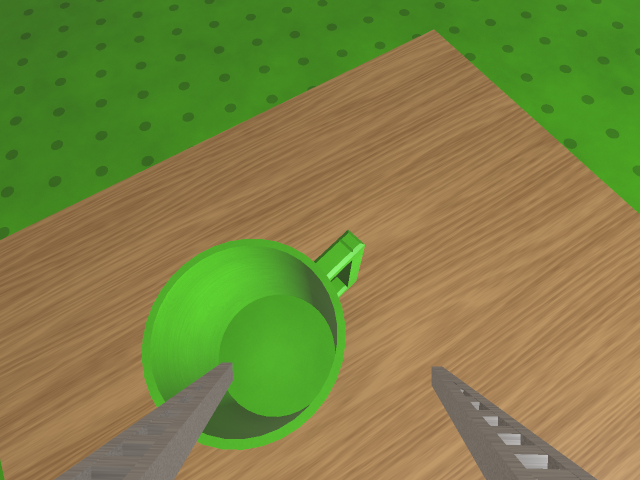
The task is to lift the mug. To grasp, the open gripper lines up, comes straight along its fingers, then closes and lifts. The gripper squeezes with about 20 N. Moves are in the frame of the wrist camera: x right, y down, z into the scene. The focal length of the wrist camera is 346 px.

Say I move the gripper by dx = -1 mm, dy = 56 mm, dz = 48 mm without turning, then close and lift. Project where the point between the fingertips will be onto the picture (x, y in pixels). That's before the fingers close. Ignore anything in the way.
(325, 444)

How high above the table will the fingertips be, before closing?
40 mm

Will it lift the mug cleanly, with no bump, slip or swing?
No.

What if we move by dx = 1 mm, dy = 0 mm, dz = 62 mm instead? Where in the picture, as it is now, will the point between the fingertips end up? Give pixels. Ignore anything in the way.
(330, 331)

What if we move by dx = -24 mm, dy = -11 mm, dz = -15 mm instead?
(262, 359)

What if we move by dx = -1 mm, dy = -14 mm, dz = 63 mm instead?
(326, 306)

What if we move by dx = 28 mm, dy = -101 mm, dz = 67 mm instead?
(375, 154)
